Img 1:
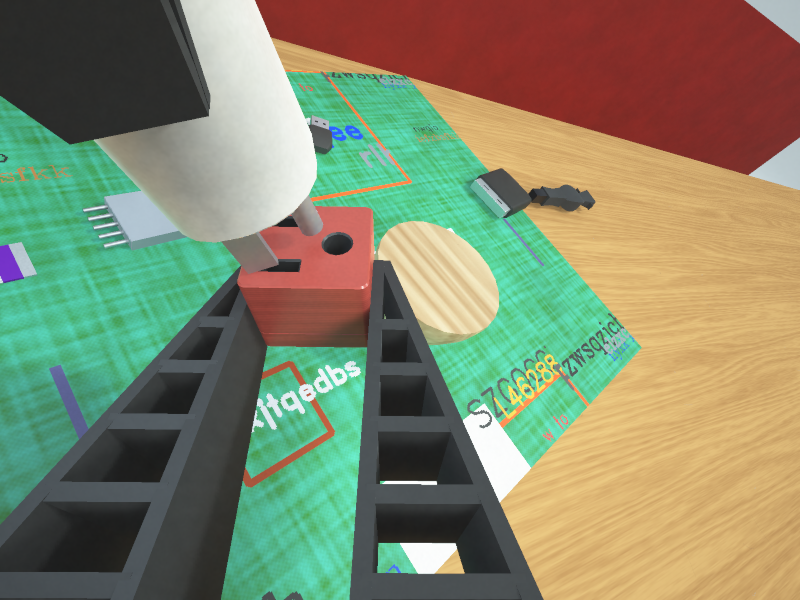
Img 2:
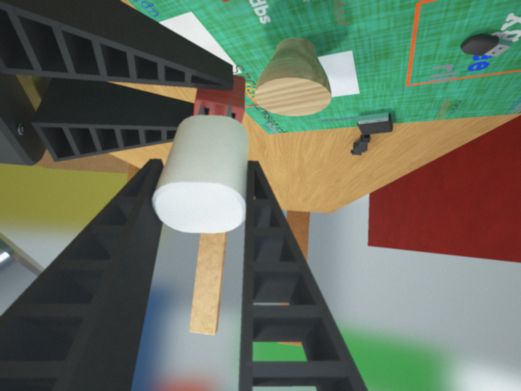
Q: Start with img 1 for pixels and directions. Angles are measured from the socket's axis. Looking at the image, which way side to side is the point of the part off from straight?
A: Right
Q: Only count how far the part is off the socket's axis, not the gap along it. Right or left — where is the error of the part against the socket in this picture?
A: Left
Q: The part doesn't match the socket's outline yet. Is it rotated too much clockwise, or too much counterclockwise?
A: It's rotated too much counterclockwise.
